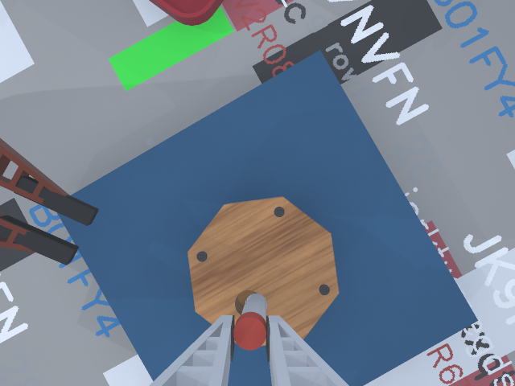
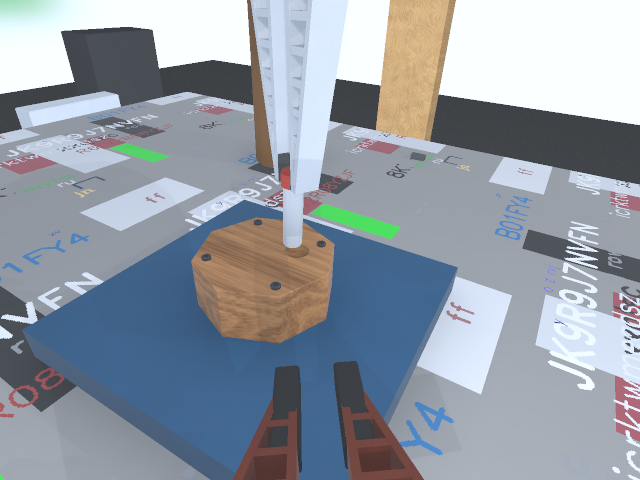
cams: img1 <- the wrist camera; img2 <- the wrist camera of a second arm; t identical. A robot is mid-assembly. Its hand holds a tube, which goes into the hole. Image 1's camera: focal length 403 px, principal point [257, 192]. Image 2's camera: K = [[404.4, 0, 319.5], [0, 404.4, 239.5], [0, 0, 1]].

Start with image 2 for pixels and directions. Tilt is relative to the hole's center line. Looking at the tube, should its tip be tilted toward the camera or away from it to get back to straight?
toward
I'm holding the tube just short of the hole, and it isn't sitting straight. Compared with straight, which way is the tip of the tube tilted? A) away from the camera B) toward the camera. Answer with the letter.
A
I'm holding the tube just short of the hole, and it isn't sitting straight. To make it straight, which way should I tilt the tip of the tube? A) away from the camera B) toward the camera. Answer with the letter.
B
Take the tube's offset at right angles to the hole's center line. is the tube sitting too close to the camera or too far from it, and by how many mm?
too far from the camera, 3.0 mm
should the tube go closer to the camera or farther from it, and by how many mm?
closer to the camera, 3.0 mm
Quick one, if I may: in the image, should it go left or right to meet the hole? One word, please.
right
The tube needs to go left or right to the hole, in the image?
Right
